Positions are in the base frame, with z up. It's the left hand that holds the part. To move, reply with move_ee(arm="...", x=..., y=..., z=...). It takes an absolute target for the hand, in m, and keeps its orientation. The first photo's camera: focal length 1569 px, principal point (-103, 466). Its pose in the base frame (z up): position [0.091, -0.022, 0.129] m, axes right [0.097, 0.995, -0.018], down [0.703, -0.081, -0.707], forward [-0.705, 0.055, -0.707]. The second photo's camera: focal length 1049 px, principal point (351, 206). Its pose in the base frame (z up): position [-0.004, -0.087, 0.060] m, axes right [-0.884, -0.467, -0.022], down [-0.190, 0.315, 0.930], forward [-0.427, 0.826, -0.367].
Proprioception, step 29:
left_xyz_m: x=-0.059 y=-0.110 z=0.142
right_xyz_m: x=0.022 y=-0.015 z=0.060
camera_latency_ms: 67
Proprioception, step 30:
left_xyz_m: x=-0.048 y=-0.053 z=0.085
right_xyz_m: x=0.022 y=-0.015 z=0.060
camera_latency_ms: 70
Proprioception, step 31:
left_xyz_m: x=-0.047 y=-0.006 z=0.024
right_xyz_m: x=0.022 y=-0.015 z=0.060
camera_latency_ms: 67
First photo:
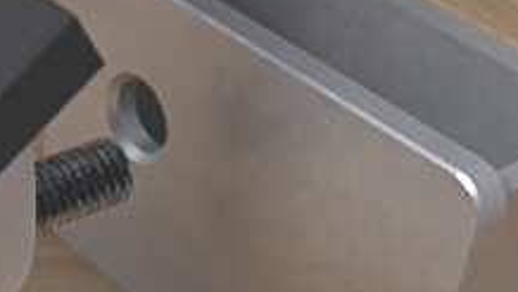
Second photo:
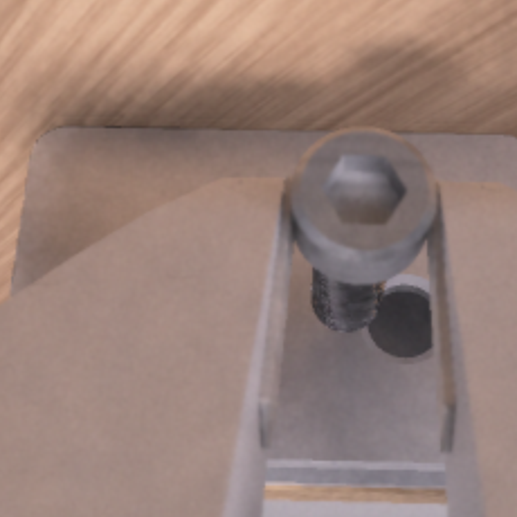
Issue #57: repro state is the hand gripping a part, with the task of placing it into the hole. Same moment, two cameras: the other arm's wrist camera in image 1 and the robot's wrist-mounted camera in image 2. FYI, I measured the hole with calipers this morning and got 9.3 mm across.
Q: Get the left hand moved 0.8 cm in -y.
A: move_ee(arm="left", x=-0.047, y=-0.014, z=0.024)
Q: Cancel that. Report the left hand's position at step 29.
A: x=-0.059 y=-0.110 z=0.142
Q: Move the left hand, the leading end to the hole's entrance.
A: move_ee(arm="left", x=-0.058, y=-0.001, z=0.023)
